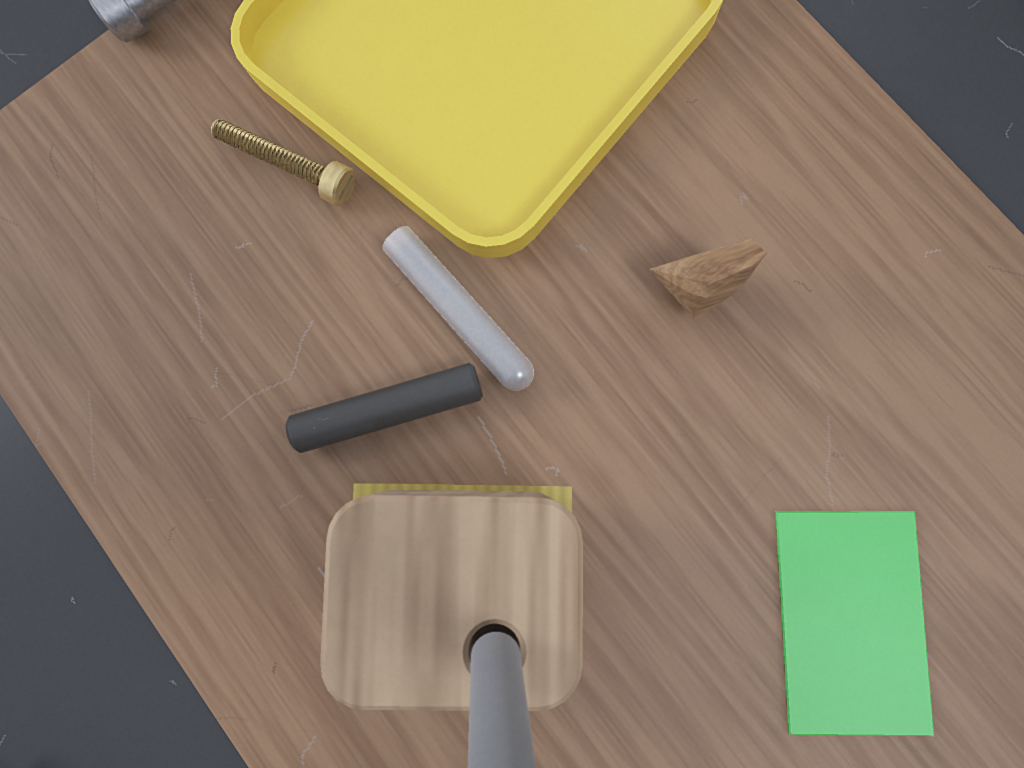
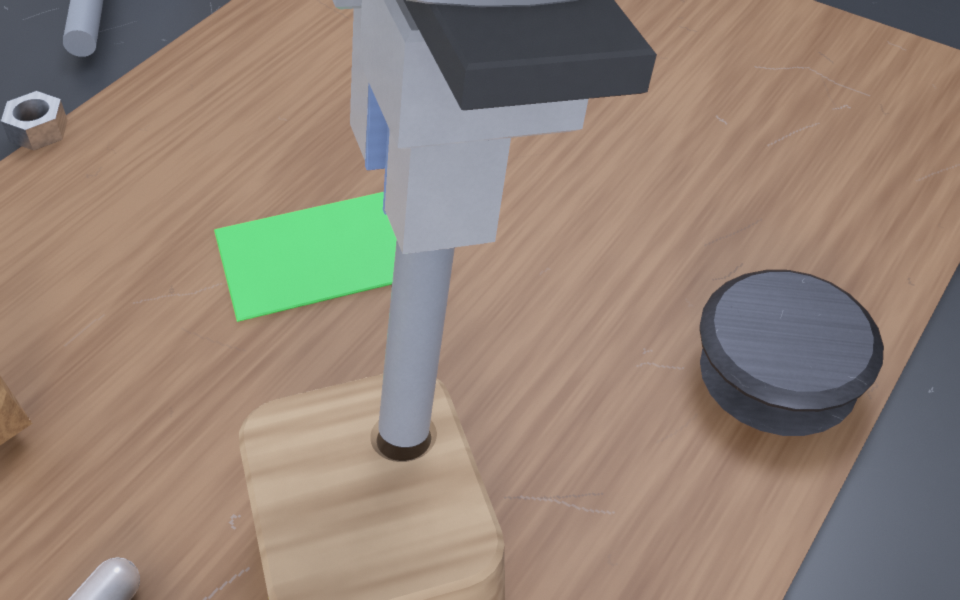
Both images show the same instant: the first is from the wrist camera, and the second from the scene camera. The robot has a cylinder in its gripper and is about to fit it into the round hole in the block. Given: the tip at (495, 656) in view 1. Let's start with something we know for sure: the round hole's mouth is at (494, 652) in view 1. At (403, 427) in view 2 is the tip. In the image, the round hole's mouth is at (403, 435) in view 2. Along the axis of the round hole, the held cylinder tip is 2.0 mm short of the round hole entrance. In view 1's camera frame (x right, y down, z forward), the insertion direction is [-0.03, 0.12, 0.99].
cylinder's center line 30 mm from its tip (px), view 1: (500, 739)
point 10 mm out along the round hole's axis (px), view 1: (494, 666)
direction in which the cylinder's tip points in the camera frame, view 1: [-0.05, -0.04, 1.00]
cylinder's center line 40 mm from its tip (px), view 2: (421, 275)
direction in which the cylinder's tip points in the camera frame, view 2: [-0.13, 0.76, 0.64]
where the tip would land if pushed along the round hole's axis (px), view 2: (404, 434)
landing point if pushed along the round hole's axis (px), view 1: (495, 653)
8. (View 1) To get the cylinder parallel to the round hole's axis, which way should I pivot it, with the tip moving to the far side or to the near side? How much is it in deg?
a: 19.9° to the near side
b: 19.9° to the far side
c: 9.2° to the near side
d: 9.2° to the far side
d
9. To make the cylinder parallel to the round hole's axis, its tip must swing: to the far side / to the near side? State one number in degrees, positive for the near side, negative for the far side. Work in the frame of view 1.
-9.2
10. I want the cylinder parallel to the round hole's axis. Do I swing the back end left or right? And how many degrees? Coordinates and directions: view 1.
left, 1.1°
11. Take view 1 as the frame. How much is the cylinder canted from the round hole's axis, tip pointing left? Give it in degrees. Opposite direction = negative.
1.1
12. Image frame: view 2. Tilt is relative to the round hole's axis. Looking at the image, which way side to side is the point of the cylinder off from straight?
Left
